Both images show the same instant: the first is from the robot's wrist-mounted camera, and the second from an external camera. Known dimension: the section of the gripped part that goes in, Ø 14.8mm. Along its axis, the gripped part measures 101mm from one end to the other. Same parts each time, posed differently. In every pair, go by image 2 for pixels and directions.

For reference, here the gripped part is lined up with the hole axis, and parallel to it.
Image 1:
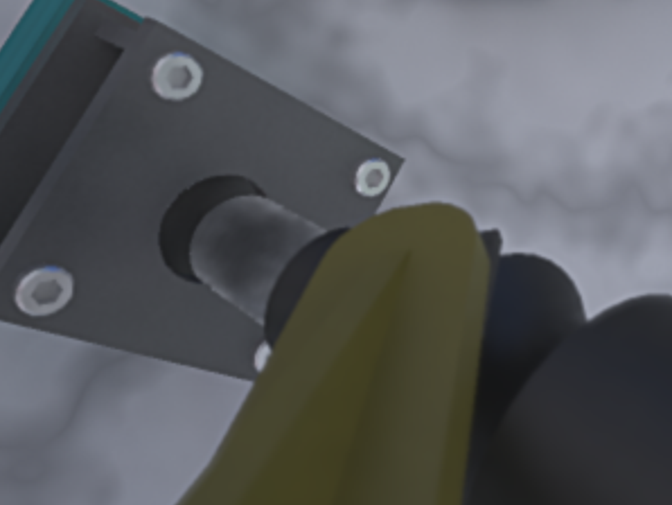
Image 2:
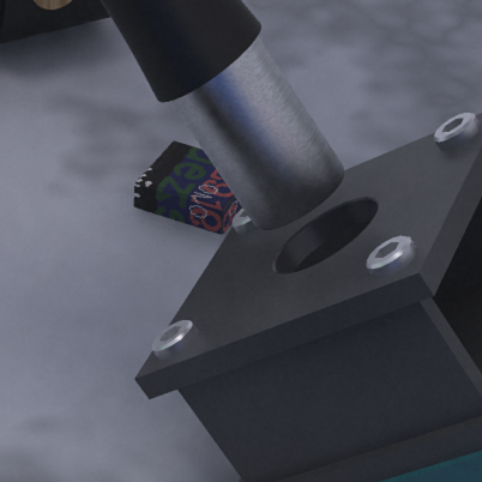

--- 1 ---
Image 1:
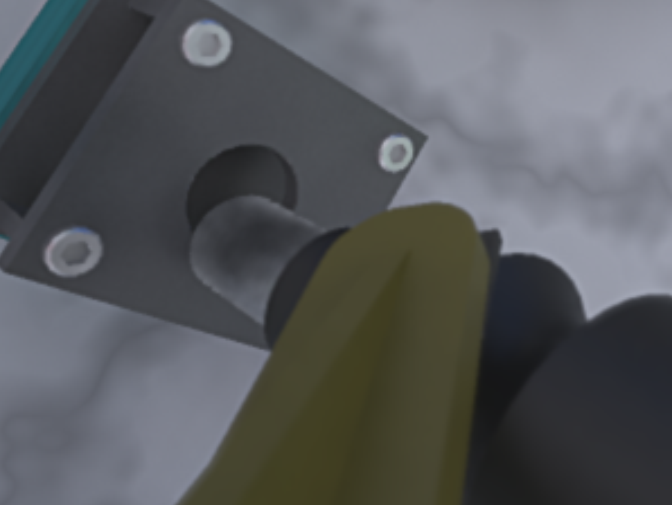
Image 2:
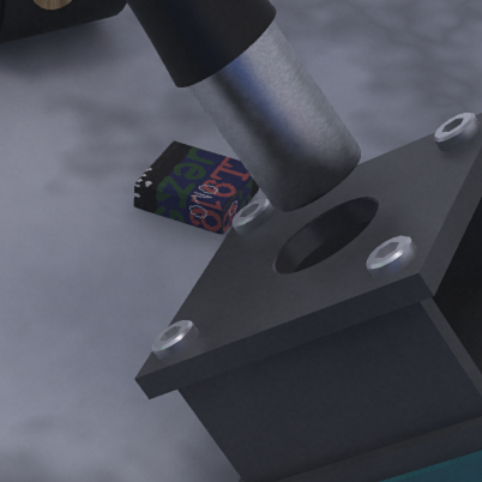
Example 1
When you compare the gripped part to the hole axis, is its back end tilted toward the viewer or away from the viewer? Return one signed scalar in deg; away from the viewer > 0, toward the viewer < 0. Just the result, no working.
0
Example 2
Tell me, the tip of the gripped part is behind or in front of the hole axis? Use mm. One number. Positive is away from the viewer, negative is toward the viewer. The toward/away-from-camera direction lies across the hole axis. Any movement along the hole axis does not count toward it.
+4.5
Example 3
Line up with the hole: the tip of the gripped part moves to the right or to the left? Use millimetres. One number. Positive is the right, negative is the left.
-3.5
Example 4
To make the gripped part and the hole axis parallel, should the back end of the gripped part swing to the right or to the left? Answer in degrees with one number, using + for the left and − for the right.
-1
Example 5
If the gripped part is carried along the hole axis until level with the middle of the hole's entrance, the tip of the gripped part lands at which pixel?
(340, 212)
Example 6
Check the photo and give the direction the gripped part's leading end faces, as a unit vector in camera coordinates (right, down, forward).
[0.56, 0.76, 0.33]

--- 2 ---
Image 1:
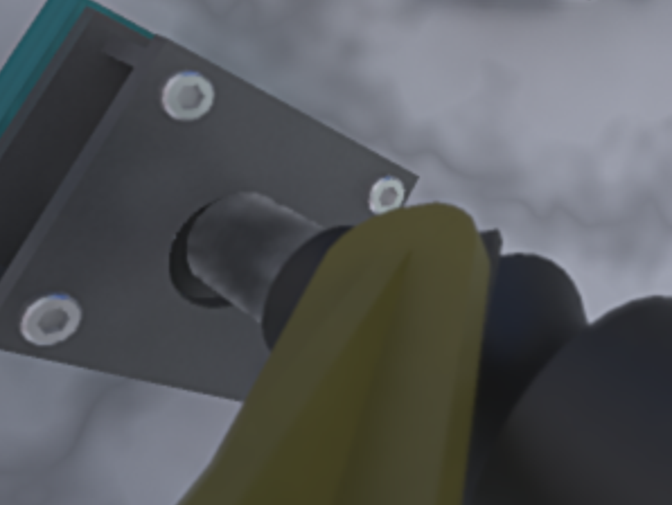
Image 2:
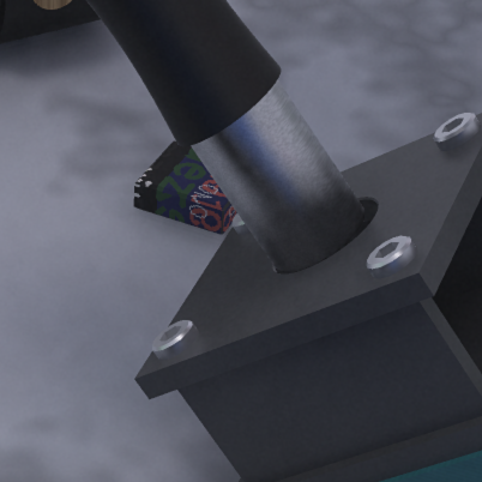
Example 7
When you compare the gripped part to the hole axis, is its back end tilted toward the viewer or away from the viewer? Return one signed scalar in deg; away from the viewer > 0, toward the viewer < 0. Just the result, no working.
+1
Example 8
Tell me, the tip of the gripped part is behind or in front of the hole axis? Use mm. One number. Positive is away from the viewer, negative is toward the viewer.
-1.9
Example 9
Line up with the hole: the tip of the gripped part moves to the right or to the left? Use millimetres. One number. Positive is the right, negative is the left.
+0.9
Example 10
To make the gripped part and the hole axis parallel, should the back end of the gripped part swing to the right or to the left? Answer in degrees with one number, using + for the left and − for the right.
0
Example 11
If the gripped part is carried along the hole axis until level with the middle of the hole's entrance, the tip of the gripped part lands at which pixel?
(322, 242)
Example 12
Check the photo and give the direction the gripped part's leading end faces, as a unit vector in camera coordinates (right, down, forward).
[0.55, 0.77, 0.33]

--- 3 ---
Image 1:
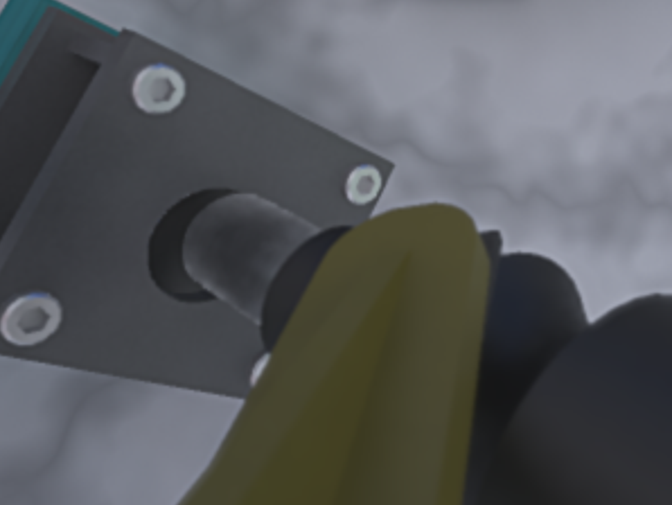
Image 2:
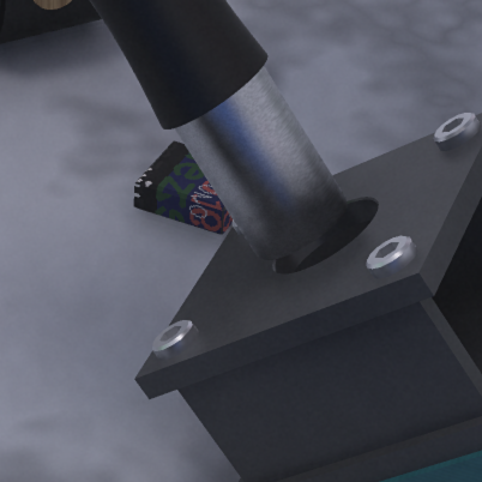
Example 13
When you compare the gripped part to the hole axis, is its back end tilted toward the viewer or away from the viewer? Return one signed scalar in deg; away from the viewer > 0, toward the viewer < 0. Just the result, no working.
+2
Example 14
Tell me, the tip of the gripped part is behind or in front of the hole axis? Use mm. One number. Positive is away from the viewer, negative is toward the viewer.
-1.0
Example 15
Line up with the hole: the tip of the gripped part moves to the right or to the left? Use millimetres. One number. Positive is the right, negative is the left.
+2.1
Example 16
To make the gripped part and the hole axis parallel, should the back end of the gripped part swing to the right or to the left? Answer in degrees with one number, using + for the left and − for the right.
+1
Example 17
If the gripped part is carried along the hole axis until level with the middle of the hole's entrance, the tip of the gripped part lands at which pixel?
(313, 245)
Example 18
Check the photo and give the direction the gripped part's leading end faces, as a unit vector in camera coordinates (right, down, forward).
[0.53, 0.79, 0.30]

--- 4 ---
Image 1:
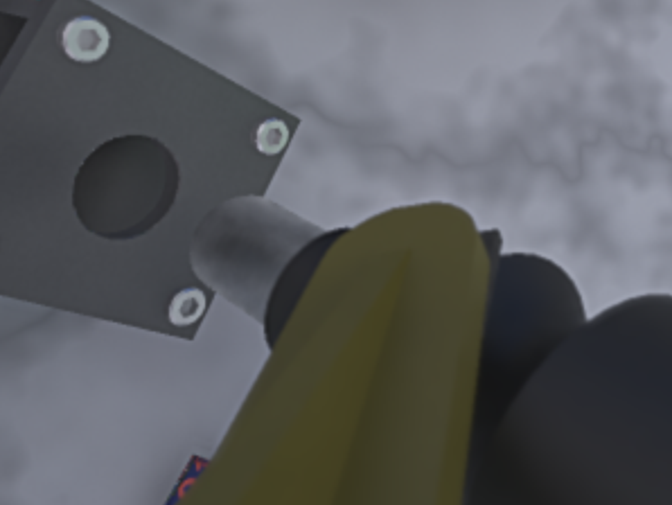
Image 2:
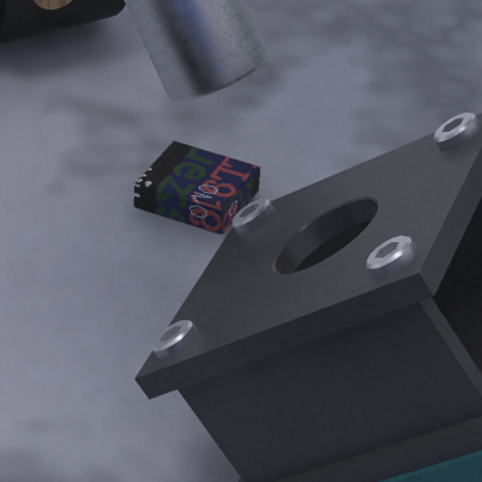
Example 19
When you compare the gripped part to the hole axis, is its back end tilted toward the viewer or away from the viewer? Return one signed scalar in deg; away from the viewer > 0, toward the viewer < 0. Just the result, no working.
+1
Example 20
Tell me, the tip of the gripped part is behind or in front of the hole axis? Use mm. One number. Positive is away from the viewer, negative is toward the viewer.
+2.4
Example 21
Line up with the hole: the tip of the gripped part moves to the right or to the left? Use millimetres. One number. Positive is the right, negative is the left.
+0.2
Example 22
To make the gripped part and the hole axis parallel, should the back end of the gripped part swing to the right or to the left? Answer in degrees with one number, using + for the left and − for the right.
+10
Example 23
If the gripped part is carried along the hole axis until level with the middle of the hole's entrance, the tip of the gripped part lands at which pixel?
(321, 230)
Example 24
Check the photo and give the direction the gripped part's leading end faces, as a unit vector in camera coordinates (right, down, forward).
[0.40, 0.86, 0.32]

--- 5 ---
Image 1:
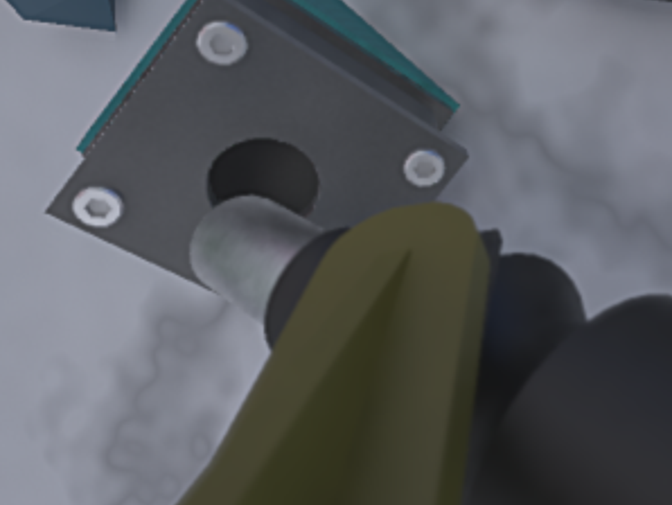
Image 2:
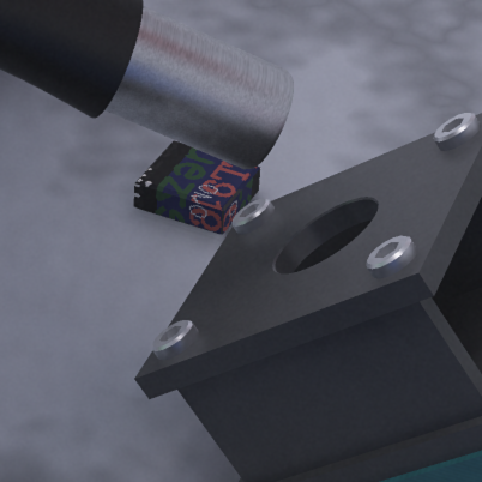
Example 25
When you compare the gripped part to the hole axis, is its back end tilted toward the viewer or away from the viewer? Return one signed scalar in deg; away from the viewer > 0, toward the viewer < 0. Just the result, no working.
-6
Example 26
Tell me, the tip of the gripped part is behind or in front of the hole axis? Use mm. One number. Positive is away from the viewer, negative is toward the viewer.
+1.1
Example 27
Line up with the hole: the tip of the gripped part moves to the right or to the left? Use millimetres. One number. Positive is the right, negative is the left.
-2.2
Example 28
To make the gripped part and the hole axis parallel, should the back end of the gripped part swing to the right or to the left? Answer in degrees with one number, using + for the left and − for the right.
-31
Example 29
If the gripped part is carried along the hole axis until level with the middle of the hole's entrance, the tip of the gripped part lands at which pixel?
(336, 224)
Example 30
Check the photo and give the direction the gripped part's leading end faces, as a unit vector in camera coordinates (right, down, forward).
[0.88, 0.35, 0.33]
